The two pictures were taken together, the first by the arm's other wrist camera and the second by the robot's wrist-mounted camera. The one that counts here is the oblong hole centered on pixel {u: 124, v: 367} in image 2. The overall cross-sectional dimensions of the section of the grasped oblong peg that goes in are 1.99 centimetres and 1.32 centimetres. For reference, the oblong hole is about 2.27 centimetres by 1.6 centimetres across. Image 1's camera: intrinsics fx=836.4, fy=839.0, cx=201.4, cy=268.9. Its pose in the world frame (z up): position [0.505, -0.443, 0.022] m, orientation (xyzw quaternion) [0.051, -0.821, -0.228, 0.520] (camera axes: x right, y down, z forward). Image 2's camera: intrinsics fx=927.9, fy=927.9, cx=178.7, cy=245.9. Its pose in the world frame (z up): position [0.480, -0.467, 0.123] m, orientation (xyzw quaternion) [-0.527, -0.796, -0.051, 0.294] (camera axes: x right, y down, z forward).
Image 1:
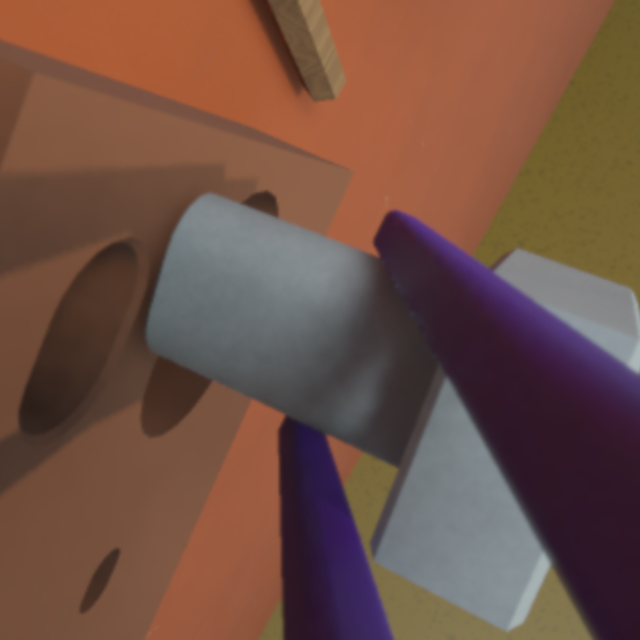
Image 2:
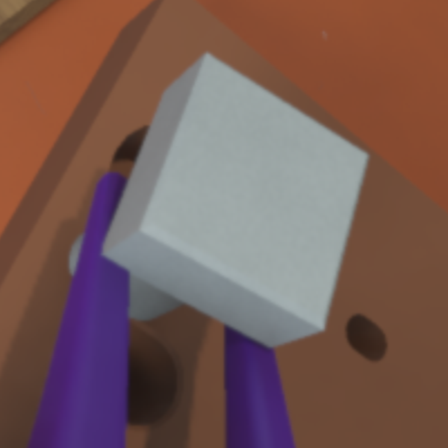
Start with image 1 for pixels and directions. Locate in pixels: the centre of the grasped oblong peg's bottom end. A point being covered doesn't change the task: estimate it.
(185, 274)
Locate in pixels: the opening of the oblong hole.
(87, 343)
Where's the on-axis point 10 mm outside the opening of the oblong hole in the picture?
(164, 389)
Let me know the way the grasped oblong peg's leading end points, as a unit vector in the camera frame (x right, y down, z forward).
[-0.86, -0.36, 0.37]
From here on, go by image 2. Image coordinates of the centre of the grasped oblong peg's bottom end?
(122, 273)
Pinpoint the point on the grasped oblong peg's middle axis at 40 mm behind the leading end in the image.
(245, 200)
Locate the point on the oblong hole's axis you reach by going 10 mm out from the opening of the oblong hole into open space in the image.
(153, 360)
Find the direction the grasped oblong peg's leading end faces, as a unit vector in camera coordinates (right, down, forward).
[-0.46, 0.27, 0.84]
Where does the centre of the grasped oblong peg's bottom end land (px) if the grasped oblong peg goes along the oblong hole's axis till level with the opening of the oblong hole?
(117, 275)
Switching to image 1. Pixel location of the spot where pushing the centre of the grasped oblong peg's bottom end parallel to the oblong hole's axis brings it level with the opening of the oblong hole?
(173, 267)
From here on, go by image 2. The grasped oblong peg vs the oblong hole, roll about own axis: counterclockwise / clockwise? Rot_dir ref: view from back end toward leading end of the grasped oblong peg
Counterclockwise
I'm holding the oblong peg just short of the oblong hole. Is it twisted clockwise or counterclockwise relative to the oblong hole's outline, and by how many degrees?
Counterclockwise, 5 degrees.
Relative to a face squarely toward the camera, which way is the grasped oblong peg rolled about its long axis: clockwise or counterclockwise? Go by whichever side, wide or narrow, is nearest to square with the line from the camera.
Counterclockwise
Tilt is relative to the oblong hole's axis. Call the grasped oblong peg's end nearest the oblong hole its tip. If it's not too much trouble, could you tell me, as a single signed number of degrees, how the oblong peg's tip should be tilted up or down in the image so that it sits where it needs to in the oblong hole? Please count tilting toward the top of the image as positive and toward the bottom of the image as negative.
+3°
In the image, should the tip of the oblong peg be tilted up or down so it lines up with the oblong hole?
up
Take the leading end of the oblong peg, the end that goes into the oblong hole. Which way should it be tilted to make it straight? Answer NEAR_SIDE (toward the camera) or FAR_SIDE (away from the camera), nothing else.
NEAR_SIDE
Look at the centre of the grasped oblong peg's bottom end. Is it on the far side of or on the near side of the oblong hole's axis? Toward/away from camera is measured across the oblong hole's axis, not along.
Far side
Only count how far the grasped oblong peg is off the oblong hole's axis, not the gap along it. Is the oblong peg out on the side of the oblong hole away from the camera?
Yes
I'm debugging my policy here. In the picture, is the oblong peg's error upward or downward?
Upward
